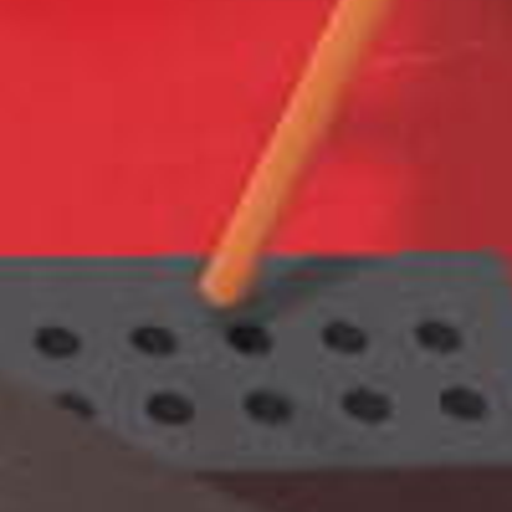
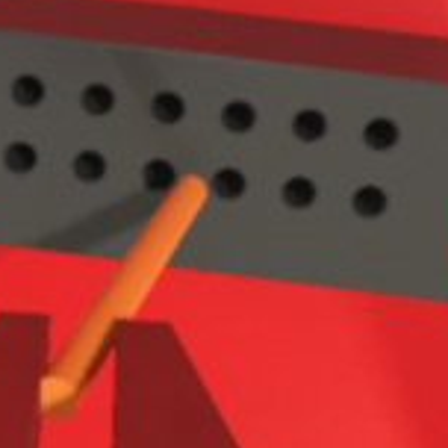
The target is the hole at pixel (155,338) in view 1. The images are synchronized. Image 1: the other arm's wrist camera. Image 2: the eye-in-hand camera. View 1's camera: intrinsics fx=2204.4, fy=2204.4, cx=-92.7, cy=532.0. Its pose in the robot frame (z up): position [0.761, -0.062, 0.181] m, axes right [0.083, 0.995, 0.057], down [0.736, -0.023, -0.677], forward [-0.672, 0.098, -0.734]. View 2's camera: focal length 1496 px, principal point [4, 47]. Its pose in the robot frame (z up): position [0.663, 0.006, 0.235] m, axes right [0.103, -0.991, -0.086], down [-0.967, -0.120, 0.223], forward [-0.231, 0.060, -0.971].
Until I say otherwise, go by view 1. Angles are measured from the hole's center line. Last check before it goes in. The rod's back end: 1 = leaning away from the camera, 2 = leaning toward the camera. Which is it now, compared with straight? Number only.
1
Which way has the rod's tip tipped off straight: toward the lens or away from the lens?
Toward the lens, by 5°.
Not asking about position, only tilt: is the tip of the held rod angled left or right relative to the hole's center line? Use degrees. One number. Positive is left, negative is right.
12
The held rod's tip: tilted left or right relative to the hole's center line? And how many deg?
Left, 12 degrees
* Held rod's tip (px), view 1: [222, 291]
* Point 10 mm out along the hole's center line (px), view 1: [169, 262]
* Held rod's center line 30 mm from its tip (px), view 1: [348, 38]
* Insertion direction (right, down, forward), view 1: [-0.06, 0.68, 0.73]
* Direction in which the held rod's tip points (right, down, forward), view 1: [-0.28, 0.67, 0.68]
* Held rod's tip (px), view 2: [190, 190]
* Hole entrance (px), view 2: [228, 184]
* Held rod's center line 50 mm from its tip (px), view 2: [99, 330]
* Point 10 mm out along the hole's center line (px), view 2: [232, 208]
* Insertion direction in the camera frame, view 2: [0.09, -0.22, 0.97]
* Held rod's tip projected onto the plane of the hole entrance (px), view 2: [189, 175]
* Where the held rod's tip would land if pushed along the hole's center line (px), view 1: [211, 341]
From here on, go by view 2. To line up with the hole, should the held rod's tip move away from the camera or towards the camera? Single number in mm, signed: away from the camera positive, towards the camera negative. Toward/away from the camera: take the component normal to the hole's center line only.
2
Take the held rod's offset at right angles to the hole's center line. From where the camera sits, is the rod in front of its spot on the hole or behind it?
in front
